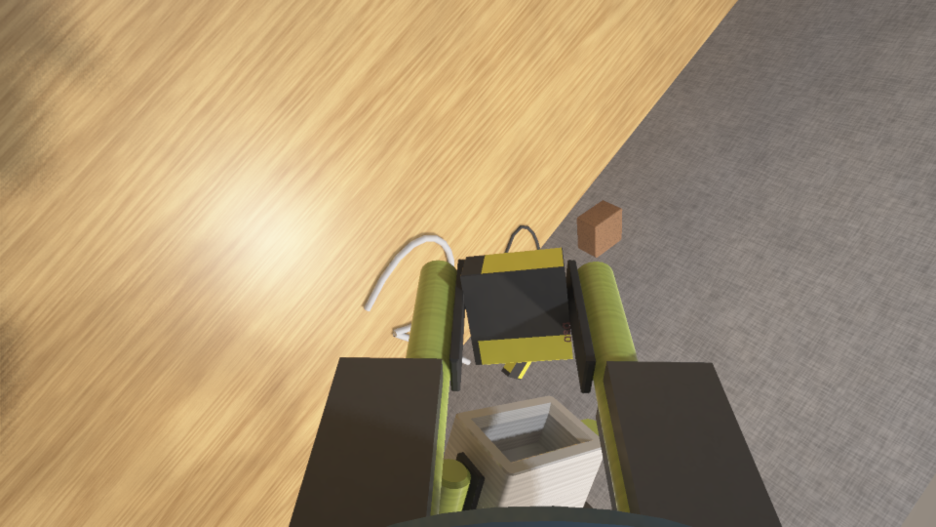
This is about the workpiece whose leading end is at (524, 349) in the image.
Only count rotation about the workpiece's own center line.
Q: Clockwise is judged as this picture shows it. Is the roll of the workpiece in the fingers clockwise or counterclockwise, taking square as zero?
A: Clockwise

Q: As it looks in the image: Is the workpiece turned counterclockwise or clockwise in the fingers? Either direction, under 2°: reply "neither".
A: Clockwise
